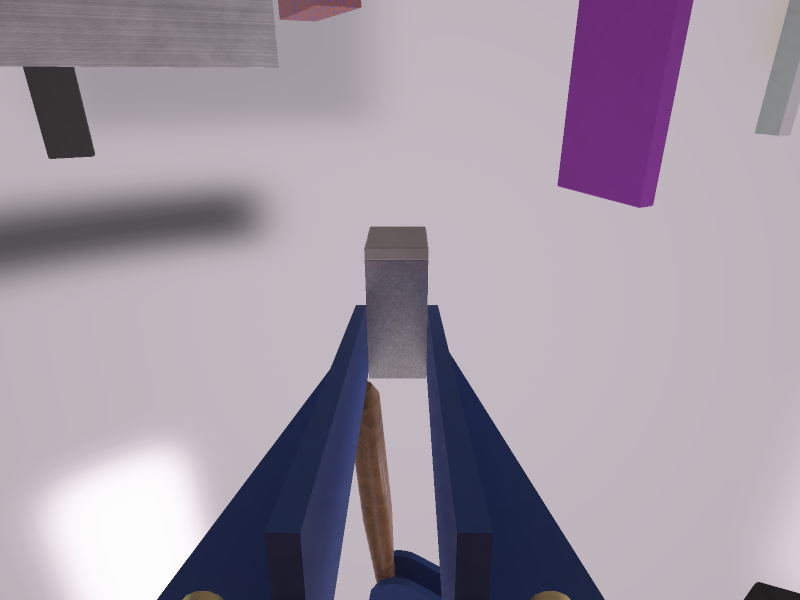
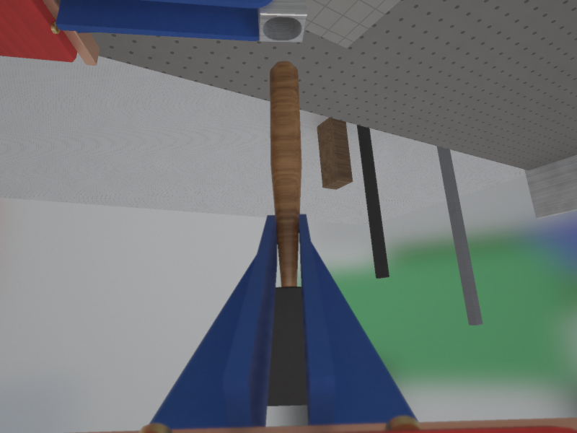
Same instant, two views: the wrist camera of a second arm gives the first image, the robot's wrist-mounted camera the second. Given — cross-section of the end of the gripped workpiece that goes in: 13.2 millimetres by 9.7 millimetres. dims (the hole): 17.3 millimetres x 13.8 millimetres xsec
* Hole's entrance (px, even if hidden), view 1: x=398, y=361
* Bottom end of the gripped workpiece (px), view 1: x=361, y=387
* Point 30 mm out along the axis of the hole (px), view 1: x=399, y=440
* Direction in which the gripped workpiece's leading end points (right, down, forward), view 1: [-0.08, -0.93, -0.36]
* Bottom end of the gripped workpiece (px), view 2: x=283, y=65
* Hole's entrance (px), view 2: x=282, y=29
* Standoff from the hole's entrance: 9.8 mm
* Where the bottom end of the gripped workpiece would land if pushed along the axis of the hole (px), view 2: x=282, y=47
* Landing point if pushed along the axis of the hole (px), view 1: x=360, y=360
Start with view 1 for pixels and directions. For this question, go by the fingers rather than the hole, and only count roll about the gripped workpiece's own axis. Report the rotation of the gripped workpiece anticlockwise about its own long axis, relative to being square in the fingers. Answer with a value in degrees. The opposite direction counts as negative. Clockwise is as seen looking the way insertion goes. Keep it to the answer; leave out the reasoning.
0
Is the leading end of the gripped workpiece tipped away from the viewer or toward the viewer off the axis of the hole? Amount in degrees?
3° away
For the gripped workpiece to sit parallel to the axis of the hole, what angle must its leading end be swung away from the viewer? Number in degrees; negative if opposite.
-3
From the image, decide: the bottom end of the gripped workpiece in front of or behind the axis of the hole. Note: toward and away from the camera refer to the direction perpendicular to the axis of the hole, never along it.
Behind
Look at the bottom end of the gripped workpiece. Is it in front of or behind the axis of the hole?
Behind
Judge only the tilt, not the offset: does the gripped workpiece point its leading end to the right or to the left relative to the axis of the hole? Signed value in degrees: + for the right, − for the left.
-4
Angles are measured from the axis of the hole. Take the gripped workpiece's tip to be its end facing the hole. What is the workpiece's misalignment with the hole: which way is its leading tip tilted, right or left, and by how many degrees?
Left, 4 degrees
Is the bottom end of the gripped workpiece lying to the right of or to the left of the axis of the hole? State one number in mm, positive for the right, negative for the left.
-11.4
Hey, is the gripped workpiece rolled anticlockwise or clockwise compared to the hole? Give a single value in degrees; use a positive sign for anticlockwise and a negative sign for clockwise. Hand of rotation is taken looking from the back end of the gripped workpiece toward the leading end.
7
